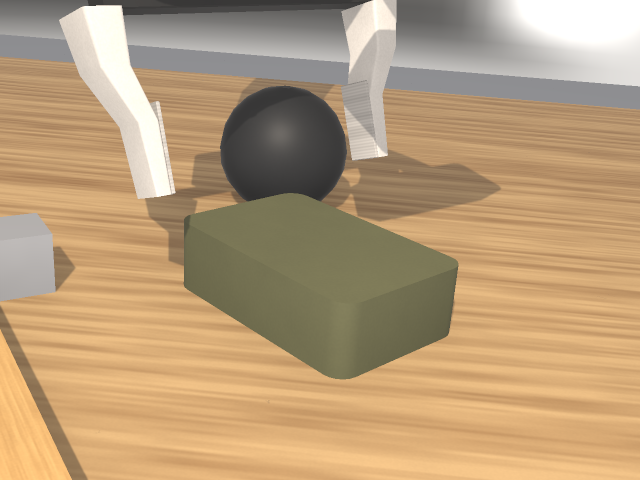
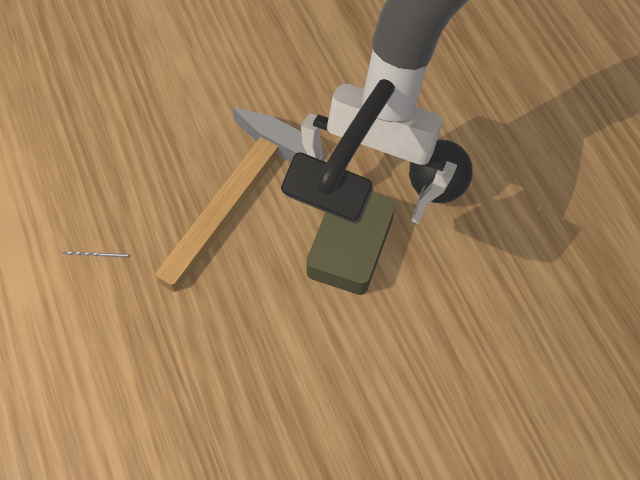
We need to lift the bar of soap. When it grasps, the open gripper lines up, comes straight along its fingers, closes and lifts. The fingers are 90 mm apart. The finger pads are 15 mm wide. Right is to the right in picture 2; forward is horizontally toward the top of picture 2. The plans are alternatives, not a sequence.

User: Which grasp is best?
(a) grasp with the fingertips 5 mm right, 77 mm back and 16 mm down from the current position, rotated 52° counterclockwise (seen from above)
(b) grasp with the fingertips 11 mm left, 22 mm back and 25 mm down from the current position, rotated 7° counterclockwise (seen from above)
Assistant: (b)
